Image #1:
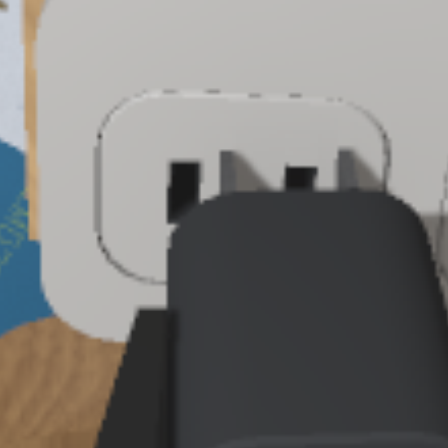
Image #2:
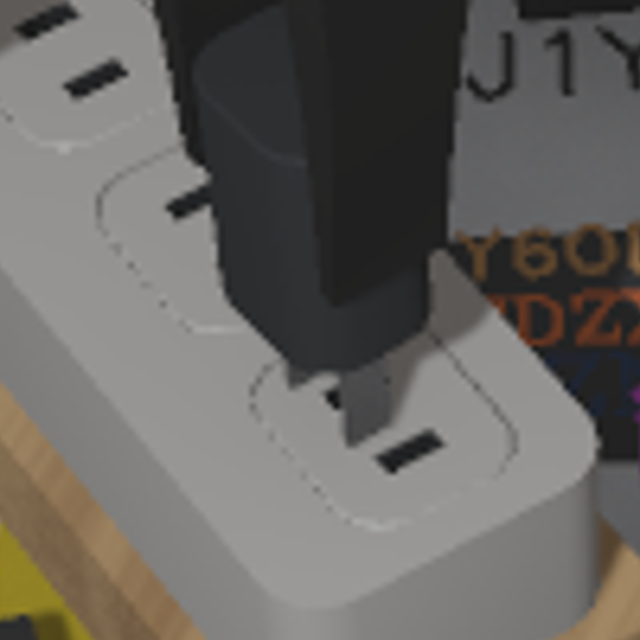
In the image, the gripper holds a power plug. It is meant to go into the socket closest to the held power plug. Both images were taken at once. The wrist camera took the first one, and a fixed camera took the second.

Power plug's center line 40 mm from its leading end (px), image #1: (315, 416)
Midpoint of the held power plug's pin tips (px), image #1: (285, 173)

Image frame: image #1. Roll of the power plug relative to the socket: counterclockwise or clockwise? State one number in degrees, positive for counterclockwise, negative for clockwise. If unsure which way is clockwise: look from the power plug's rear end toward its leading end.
3

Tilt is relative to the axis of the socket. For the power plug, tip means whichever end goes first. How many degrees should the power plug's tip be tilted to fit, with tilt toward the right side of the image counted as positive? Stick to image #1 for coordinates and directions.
2°

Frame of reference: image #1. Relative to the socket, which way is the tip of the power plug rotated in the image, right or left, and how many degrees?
Left, 2 degrees
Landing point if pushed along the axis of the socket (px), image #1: (285, 170)
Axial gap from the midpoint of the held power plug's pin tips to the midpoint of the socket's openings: 0.0004 m

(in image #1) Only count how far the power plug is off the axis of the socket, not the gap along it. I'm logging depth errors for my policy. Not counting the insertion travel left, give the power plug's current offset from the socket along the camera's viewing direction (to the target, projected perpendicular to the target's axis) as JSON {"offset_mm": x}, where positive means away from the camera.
{"offset_mm": -3.1}

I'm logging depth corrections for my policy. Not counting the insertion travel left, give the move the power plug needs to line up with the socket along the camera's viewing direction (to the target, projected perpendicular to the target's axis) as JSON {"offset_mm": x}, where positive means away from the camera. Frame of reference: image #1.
{"offset_mm": 3.1}
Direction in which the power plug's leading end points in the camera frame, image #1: [-0.04, -0.57, 0.82]
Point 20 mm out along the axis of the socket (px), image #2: (375, 308)
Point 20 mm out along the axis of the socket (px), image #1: (240, 305)
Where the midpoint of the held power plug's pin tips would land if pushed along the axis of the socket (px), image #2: (339, 408)

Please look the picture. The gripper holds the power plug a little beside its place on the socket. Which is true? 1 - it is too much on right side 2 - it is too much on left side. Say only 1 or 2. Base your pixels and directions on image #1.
1

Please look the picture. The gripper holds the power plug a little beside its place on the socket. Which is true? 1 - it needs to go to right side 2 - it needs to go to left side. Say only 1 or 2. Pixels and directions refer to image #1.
2
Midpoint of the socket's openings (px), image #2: (382, 419)
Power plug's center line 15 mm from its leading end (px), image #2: (329, 320)
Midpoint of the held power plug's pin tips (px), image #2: (339, 405)
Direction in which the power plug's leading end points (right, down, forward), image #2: [0.07, 0.52, 0.85]
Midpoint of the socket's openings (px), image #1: (241, 195)
